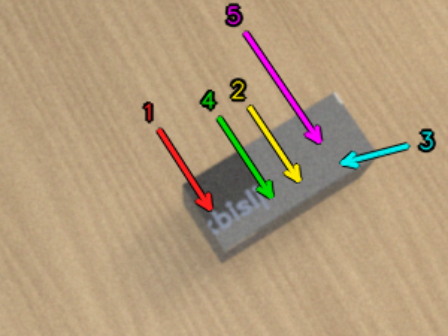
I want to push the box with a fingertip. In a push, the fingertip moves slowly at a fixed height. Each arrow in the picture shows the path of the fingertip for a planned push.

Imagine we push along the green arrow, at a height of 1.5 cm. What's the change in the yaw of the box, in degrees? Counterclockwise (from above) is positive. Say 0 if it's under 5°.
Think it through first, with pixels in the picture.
The push goes from (219, 118) to (270, 195).
In the picture, it goes mostly down.
The center of mass is at (276, 180).
The push's line passes left of the center of mass.
Pushing down, left of the center of mass, turns it counterclockwise.
Answer: 32
